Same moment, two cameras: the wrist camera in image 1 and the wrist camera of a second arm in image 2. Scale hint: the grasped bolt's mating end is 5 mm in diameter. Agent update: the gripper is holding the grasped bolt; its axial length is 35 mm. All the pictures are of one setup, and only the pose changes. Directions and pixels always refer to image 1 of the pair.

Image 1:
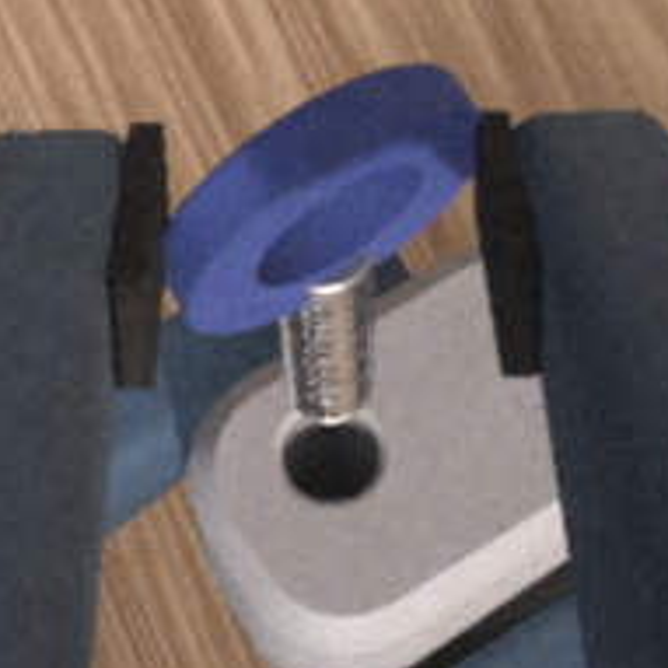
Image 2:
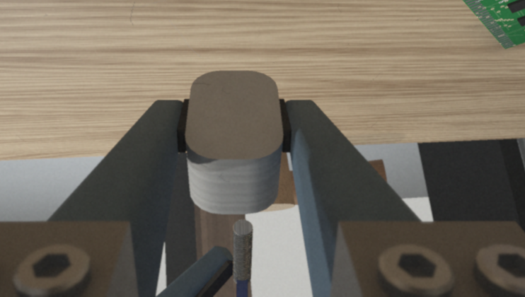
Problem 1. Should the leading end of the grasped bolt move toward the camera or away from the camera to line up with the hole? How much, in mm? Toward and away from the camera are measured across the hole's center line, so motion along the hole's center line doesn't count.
0 mm
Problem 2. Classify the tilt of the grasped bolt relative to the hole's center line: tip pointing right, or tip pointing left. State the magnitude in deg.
0°
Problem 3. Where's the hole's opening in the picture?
(330, 452)
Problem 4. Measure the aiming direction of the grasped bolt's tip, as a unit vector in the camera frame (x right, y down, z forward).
[0.02, 0.35, 0.94]

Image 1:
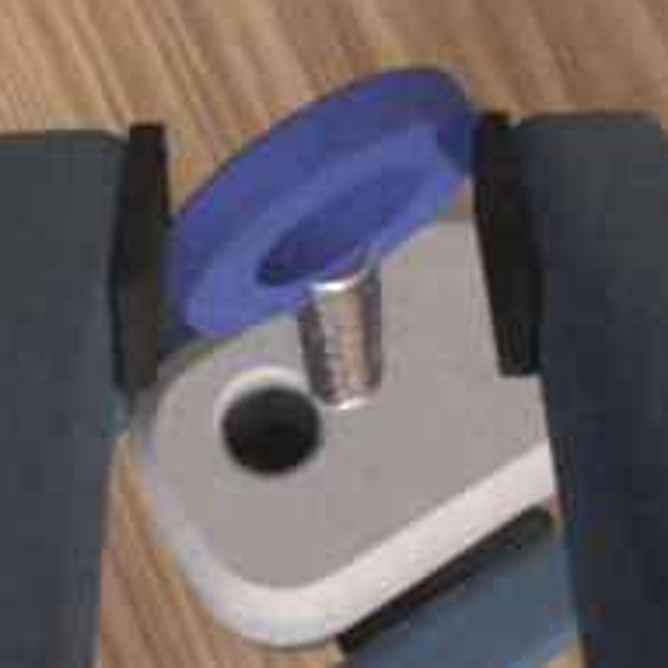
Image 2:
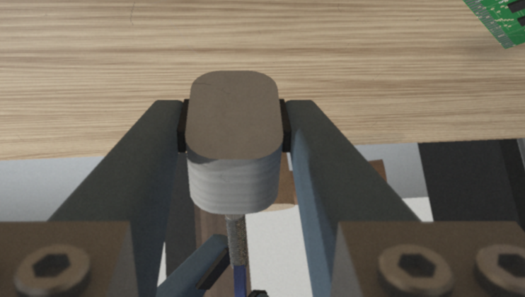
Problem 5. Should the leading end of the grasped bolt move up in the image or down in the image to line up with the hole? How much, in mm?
0 mm
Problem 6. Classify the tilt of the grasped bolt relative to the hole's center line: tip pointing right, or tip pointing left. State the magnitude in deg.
right, 2°
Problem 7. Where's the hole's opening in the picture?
(270, 423)
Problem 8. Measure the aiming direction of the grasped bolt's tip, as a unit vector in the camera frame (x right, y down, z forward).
[0.05, 0.32, 0.95]

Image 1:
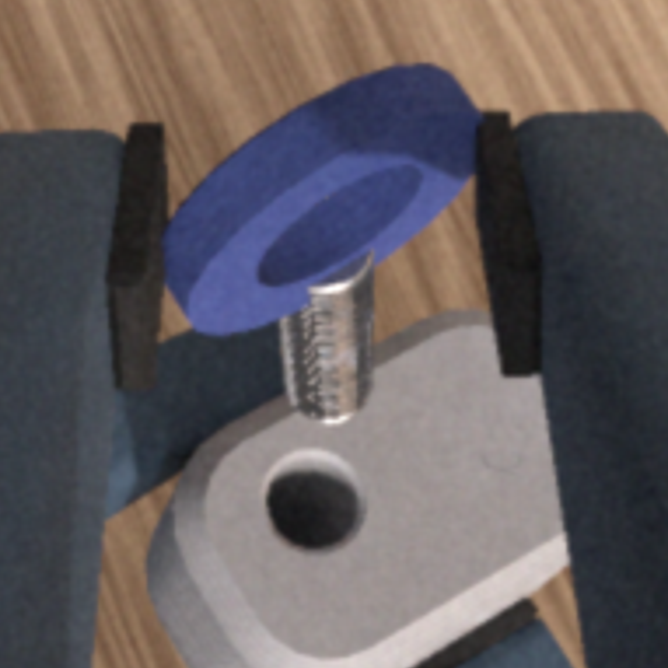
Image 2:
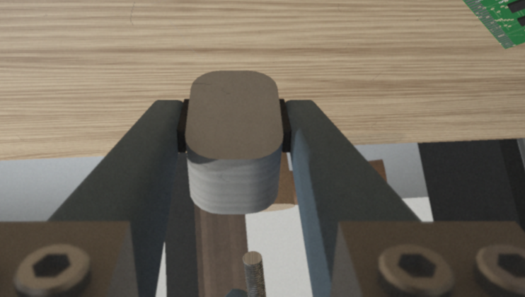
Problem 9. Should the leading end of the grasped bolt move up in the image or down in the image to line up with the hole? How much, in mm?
down, 1 mm
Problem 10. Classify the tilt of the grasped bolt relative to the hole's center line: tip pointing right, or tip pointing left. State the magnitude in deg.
right, 11°
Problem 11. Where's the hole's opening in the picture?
(313, 501)
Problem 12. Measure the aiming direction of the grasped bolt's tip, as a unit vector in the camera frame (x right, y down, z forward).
[0.02, 0.35, 0.94]

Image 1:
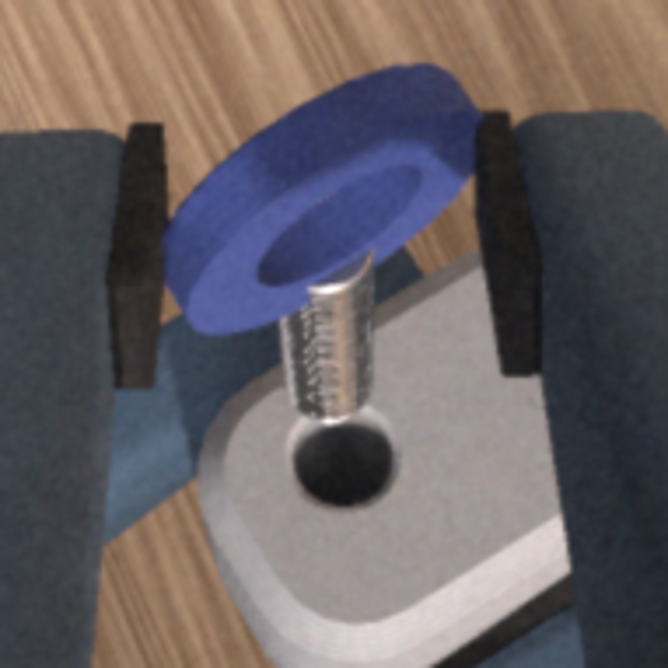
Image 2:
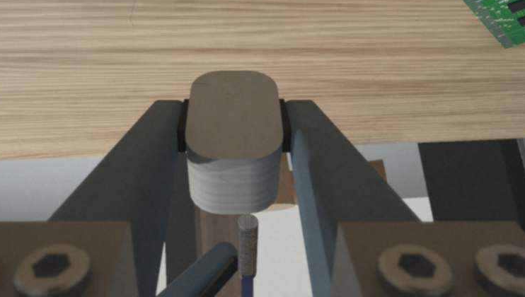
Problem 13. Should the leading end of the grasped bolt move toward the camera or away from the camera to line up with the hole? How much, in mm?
toward, 1 mm
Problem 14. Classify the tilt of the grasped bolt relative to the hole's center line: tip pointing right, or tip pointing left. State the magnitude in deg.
0°
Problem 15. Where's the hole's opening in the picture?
(342, 455)
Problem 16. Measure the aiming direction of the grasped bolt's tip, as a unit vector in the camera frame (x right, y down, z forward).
[0.02, 0.35, 0.94]

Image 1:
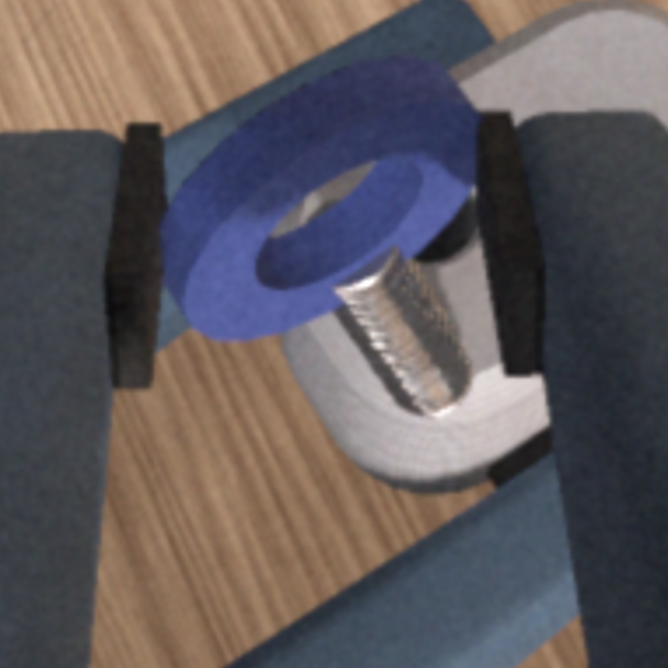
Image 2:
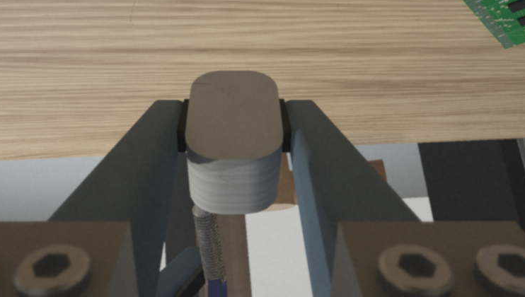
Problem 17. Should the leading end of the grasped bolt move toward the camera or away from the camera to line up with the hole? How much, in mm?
away, 10 mm
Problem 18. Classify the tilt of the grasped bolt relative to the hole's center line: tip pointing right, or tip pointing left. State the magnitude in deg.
right, 12°
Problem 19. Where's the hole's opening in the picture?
(425, 211)
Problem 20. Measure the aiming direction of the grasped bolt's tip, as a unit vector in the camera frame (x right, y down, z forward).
[0.23, 0.34, 0.91]

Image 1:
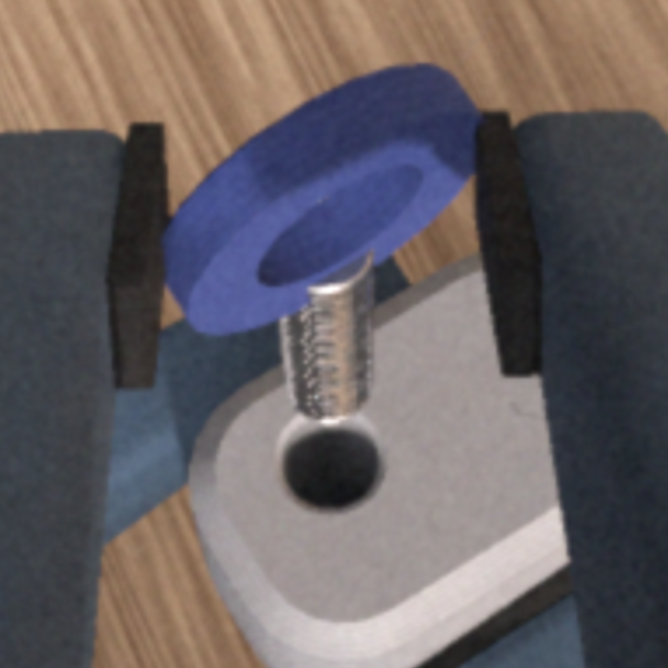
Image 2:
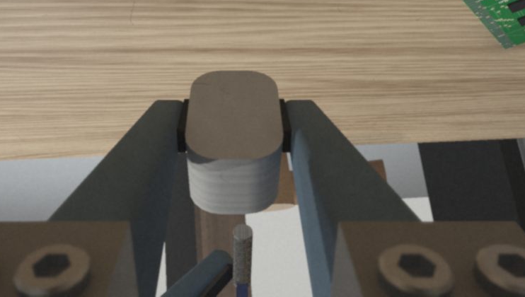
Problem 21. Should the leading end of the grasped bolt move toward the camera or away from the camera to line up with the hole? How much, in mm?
0 mm
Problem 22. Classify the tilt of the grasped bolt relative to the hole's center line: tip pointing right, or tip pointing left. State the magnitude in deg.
0°
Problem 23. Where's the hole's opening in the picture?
(330, 459)
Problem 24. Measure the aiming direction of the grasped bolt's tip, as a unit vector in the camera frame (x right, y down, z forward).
[0.02, 0.35, 0.94]
